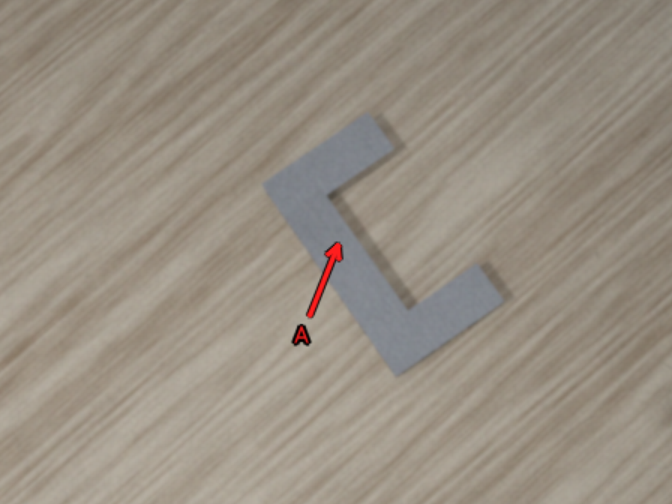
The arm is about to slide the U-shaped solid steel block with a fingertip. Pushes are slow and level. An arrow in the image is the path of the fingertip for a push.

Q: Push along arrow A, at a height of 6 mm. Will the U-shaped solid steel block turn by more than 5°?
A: Yes
